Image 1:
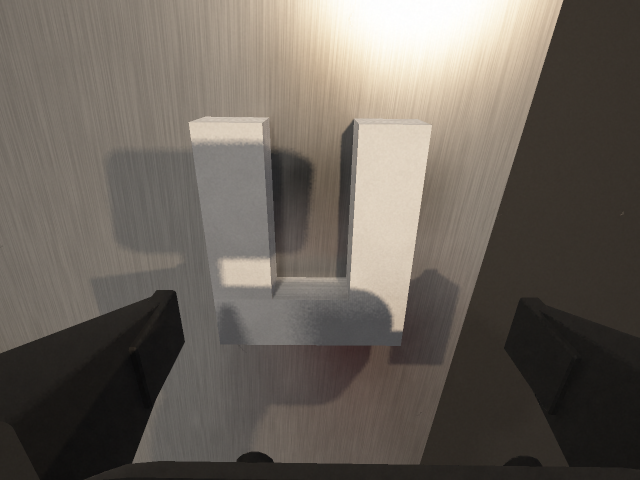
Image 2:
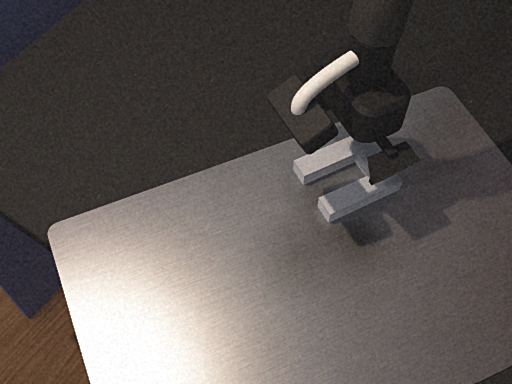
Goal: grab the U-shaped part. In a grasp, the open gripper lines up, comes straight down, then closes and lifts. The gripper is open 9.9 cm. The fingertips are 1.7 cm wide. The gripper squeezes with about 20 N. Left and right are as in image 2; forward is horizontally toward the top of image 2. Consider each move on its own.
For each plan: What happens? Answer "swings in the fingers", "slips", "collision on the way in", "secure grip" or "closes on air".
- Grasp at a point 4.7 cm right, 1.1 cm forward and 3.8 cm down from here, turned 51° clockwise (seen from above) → collision on the way in
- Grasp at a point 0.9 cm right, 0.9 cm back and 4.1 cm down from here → secure grip
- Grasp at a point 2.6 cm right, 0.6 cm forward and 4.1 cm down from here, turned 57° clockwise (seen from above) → collision on the way in
